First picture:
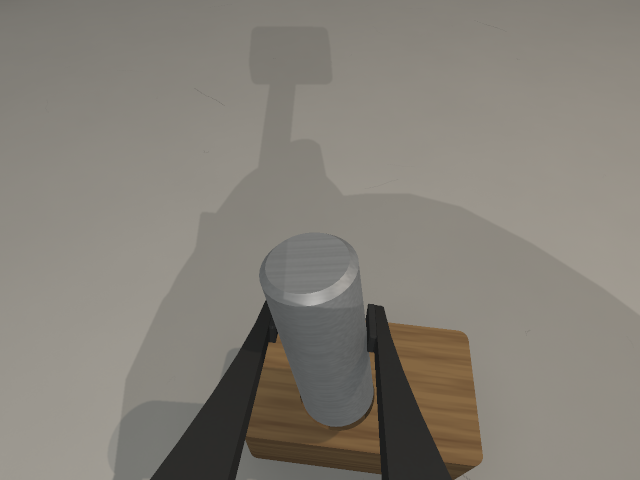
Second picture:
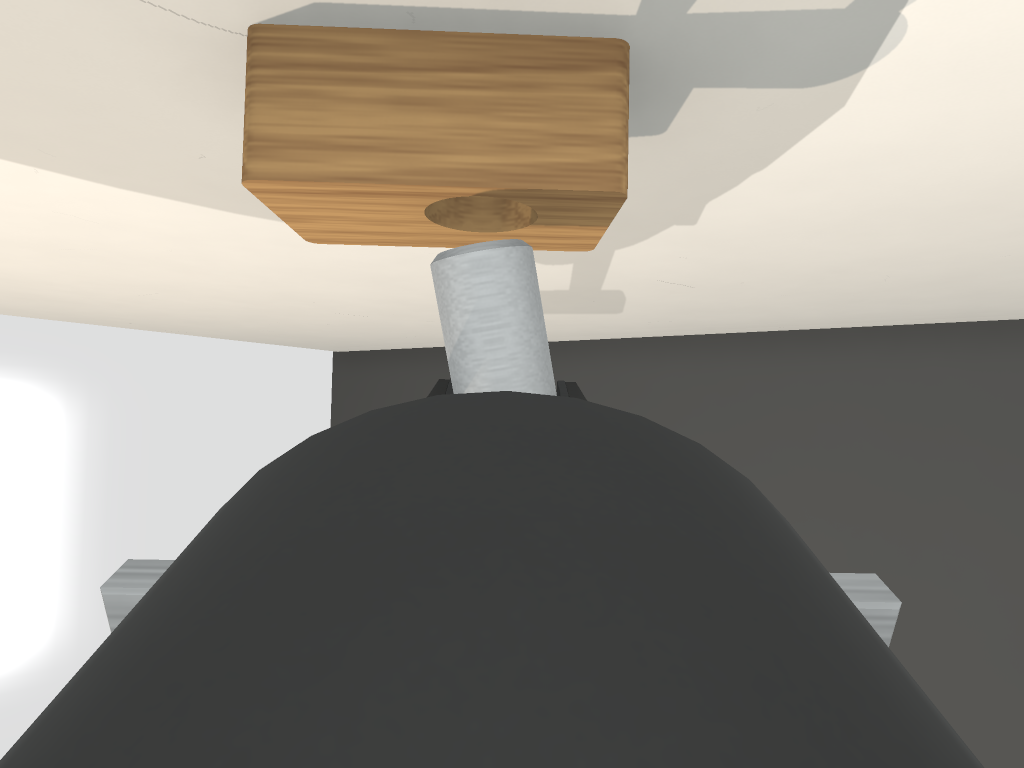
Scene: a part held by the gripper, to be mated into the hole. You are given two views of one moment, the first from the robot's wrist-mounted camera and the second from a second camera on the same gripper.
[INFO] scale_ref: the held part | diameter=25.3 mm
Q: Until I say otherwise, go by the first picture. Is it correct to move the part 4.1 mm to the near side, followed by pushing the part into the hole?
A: Not yet. That move goes the wrong way. Swing the part's back end 12° right and 7° to the near side, pivoting on its tip. Shift the part 4.1 mm to the far side. Then slide it straight in.
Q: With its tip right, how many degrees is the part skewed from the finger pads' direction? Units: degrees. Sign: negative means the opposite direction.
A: 11
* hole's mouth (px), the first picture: (337, 390)
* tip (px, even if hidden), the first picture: (338, 393)
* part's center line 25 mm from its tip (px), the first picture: (329, 354)
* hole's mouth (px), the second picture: (481, 216)
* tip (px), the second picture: (480, 248)
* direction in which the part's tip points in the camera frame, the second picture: [-0.17, -0.98, -0.11]
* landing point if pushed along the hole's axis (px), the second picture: (480, 210)
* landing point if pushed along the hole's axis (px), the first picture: (336, 401)
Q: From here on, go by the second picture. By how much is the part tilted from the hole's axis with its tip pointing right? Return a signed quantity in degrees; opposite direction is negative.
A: -11
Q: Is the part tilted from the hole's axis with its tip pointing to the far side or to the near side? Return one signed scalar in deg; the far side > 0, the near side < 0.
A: -8
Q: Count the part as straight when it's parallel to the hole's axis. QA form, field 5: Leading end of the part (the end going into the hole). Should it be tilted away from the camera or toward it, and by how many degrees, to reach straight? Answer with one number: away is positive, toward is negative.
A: 8°
